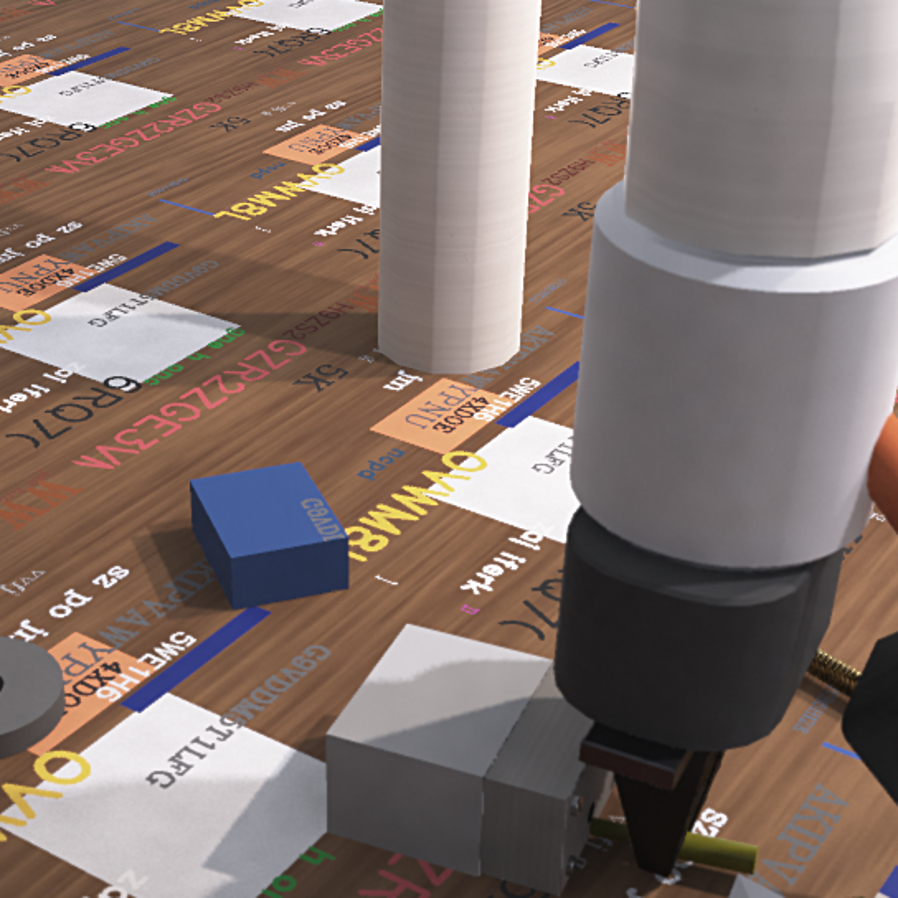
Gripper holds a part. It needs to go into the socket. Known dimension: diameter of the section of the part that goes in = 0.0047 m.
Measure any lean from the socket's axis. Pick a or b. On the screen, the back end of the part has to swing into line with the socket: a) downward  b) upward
a
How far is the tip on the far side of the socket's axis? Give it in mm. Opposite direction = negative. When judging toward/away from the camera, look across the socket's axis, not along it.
2.7
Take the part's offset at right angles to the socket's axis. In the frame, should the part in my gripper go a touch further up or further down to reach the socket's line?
up
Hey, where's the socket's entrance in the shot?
(591, 812)
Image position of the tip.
(590, 826)
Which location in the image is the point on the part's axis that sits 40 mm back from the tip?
(751, 859)
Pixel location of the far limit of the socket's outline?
(592, 813)
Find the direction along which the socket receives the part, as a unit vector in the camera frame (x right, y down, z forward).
[-0.92, -0.21, 0.34]
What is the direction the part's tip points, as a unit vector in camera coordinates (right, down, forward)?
[-0.94, -0.16, 0.30]
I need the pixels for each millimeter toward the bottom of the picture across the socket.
4.0
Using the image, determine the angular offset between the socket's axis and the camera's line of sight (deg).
79°
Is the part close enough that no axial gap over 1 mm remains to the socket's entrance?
Yes
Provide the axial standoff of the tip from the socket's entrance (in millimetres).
0.3 mm
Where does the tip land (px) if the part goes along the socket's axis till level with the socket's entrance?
(589, 825)
